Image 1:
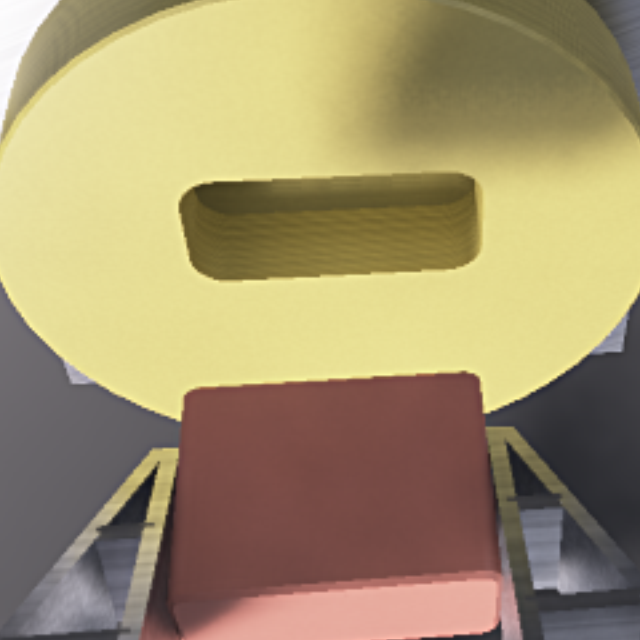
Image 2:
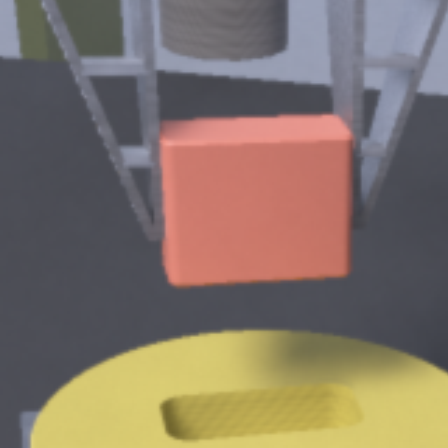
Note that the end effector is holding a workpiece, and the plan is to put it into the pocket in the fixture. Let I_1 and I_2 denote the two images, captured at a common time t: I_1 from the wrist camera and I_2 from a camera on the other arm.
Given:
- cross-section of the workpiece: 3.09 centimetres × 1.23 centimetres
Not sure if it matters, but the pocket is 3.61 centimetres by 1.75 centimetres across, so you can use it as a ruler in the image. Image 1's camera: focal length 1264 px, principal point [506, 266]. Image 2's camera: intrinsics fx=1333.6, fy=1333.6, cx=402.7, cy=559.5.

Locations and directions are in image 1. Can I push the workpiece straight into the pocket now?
Yes. It's lined up and straight, so push it straight in.
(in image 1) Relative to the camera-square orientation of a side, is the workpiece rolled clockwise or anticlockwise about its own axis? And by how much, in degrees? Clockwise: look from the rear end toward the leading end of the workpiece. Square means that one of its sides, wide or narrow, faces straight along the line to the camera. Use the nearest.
3.0 degrees anticlockwise
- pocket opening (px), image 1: [335, 228]
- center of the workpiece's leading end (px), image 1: [336, 410]
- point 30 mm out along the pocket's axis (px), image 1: [339, 433]
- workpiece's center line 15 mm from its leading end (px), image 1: [338, 533]
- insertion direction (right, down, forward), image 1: [-0.10, -0.75, 0.66]
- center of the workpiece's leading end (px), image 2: [257, 269]
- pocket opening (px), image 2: [262, 411]
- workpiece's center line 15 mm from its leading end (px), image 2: [255, 183]
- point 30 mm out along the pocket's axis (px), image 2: [258, 254]
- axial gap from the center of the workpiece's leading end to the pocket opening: 27.2 mm
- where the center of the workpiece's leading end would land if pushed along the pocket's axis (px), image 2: [260, 410]
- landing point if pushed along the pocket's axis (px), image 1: [332, 226]
